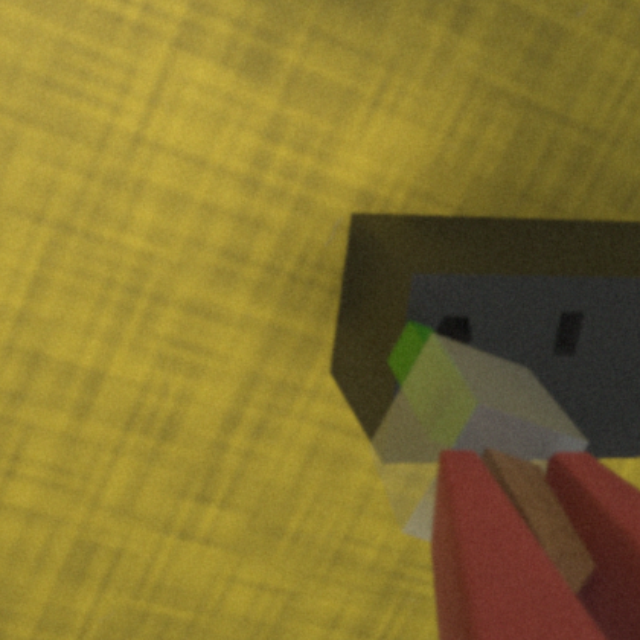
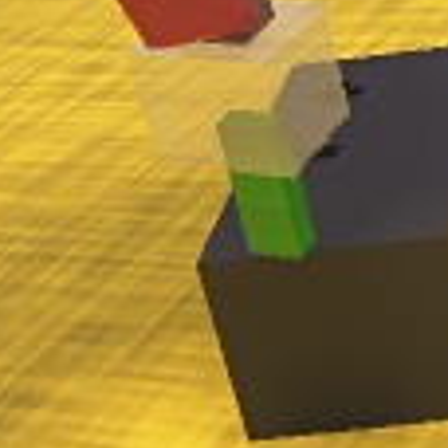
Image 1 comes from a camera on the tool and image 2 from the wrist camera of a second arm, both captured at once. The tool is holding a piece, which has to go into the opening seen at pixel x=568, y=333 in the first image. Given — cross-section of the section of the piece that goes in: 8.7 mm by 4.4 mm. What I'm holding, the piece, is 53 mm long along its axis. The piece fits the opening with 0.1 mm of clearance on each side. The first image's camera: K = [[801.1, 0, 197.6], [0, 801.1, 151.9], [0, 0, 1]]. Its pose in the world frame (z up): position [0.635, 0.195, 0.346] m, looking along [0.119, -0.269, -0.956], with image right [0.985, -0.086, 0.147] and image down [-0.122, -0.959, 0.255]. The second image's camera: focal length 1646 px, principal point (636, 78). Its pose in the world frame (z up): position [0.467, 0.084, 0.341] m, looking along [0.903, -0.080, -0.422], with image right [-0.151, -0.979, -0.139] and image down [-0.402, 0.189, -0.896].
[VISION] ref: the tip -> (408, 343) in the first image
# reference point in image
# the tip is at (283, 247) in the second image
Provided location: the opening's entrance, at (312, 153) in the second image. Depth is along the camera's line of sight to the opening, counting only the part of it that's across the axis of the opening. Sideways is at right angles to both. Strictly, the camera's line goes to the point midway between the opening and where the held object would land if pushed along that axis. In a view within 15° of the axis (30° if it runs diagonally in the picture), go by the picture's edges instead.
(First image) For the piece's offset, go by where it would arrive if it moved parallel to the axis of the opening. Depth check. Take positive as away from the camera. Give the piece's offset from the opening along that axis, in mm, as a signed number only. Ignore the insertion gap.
-22.7
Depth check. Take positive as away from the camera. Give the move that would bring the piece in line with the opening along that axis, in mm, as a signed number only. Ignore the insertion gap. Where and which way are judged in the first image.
+22.7
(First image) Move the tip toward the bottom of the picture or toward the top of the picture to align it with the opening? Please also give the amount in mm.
21.2 mm up
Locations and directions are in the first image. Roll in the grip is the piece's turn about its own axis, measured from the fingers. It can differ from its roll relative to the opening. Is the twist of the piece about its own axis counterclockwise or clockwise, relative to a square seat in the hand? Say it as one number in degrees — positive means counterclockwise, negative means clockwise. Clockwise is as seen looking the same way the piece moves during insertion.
-21
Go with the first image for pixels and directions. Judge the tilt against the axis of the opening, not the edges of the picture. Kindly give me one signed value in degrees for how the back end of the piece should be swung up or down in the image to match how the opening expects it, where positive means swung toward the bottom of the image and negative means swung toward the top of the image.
-5°
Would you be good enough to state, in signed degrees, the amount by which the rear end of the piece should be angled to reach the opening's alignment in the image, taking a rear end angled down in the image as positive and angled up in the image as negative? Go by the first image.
-5°
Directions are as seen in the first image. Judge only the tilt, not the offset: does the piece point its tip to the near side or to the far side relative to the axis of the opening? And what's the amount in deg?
2° to the far side
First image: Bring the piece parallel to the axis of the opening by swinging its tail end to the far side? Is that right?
Yes
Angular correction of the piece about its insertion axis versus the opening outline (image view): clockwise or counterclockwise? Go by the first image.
counterclockwise
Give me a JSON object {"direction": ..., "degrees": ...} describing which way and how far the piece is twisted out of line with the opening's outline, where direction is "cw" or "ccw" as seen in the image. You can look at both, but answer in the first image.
{"direction": "cw", "degrees": 18}
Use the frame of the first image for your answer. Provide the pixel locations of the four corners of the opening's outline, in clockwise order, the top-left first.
(561, 311), (584, 311), (574, 355), (551, 355)
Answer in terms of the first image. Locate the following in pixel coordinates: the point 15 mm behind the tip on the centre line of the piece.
(437, 392)
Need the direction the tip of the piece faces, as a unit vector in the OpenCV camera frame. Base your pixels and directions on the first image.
[-0.05, -0.29, 0.96]
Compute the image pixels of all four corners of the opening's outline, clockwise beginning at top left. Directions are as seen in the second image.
(289, 150), (341, 144), (336, 157), (283, 163)
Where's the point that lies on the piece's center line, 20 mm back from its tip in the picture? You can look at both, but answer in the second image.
(253, 134)
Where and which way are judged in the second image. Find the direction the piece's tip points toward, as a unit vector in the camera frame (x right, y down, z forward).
[0.10, 0.86, 0.50]
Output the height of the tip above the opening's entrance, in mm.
0.5
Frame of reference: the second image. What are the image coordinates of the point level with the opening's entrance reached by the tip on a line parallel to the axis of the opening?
(283, 250)
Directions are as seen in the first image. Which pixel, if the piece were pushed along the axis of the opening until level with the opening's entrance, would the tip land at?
(407, 342)
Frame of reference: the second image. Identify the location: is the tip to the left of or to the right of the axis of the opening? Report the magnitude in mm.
8.0 mm left
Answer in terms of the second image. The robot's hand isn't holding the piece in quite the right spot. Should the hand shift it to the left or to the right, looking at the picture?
It should shift it to the right.
